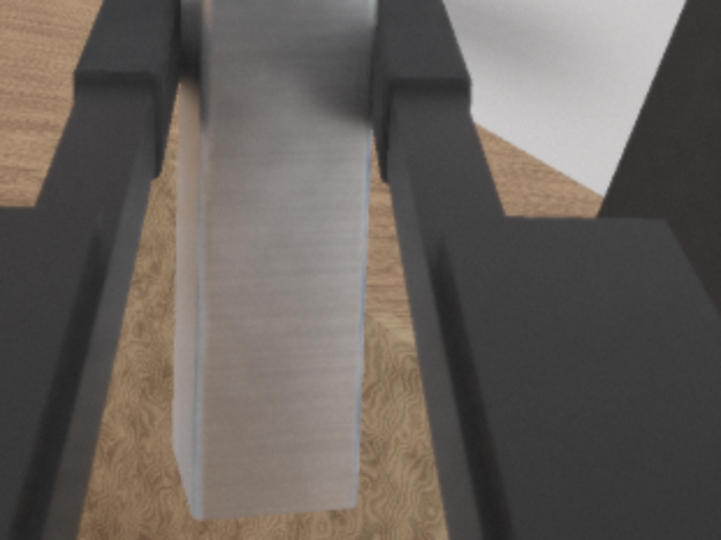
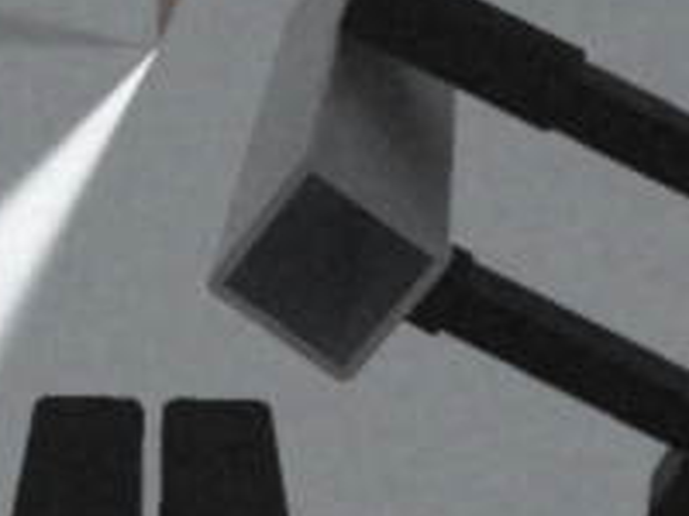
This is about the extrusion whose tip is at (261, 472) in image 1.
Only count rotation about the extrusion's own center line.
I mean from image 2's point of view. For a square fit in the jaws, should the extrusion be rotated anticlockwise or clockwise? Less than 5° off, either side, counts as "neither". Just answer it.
Anticlockwise

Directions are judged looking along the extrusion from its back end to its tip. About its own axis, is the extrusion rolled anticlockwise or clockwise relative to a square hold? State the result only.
Anticlockwise
